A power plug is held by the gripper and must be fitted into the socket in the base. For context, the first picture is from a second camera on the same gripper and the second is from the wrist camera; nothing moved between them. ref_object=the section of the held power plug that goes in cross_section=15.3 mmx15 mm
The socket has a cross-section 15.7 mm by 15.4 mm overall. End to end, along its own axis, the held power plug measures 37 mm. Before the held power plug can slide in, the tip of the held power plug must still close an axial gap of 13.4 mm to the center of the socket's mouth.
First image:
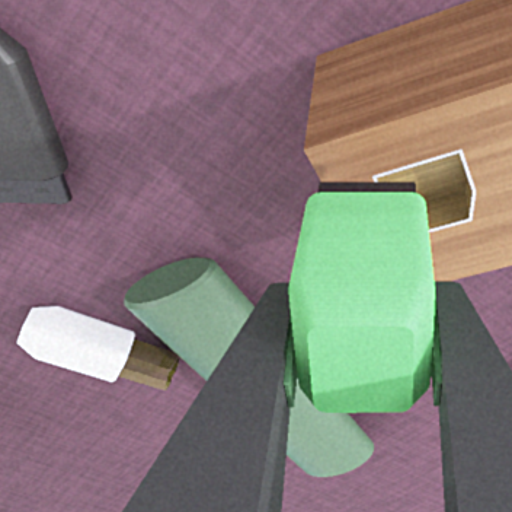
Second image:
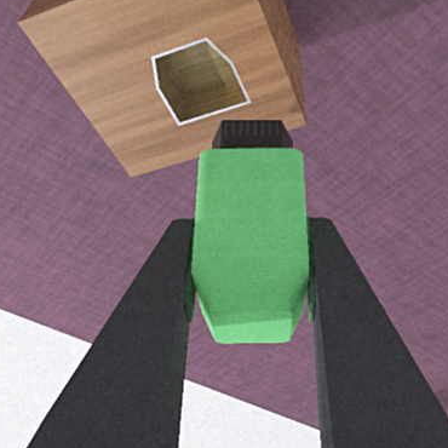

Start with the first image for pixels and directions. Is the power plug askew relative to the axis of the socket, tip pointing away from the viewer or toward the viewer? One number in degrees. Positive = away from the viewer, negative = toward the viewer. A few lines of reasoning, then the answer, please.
If it were straight, the power plug would be seen about 41° from end-on
It's seen about 29° from end-on
Its back end leans 41 - 29 = 12° toward the viewer, so its tip points away from the viewer
Answer: 12

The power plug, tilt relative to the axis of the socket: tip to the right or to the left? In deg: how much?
0°

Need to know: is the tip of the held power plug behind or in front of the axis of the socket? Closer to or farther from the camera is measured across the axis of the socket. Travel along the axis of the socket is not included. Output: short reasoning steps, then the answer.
The first image: tip at (368, 222), socket at (430, 197)
The second image: tip at (252, 145), socket at (197, 82)
Let g be the gap along the axis, d the offset away from the first image's camera, and s the offset to the right in the first image
s ≈ -11.0 mm
In the first image it looks 3.2 mm out along the axis: 0.63 g + 0.78 d + 0.05 s = 3.2
In the second image it looks 9.7 mm out along the axis: 0.54 g - 0.81 d + 0.22 s = 9.7
Solving: g = 13.4 mm, d = -6.0 mm
Answer: in front

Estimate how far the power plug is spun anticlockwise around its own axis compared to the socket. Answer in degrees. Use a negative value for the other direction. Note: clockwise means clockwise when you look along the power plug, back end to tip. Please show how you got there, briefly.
Across its tip, its midline runs from (322, 222) to (414, 222)
Matched to the socket, that would run from (325, 236) to (411, 208)
So it's rolled about 20° clockwise
Answer: -20
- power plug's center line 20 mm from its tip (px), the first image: (365, 291)
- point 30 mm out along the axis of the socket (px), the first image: (440, 319)
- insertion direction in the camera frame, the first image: [-0.01, -0.71, 0.70]
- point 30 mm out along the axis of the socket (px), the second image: (181, 182)
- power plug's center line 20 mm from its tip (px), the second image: (252, 235)
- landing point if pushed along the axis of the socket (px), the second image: (253, 105)
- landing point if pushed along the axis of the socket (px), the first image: (369, 173)

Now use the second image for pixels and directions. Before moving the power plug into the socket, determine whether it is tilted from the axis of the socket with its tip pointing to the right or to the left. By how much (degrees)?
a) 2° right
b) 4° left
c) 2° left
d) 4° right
c

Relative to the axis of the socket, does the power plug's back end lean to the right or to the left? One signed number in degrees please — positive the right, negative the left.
2

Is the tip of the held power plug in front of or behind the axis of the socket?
behind

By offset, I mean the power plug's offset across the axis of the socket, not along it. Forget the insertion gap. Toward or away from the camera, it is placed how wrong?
Too far away from the camera
